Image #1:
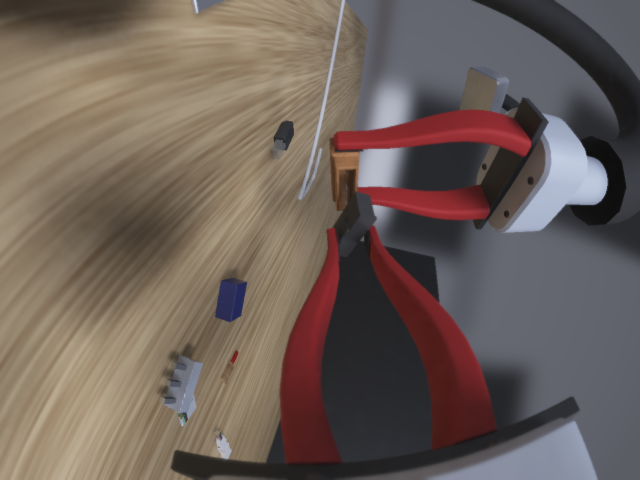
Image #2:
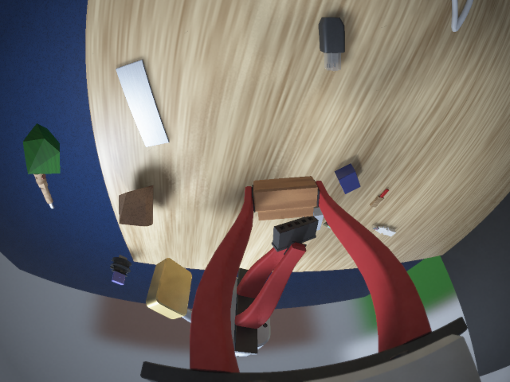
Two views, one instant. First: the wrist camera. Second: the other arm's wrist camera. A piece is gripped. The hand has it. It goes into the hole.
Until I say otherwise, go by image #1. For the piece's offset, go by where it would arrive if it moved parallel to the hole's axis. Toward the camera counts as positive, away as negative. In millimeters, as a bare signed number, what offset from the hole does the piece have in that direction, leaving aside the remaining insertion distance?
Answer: -8.3
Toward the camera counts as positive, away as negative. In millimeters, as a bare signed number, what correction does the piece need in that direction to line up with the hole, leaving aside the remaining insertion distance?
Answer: 8.3
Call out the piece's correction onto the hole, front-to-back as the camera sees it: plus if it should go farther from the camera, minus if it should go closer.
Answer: -8.3 mm
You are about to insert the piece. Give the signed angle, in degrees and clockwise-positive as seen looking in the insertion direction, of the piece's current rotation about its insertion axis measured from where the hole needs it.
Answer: +24.0°
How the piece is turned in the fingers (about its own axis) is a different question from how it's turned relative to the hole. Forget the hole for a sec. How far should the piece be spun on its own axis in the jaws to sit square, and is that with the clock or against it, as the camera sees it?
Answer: 24.0 degrees against the clock
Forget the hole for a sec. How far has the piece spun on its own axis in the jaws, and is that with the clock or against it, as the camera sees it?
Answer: 24.0 degrees with the clock
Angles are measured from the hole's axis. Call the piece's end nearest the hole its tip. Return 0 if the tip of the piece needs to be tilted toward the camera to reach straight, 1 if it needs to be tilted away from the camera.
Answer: 0
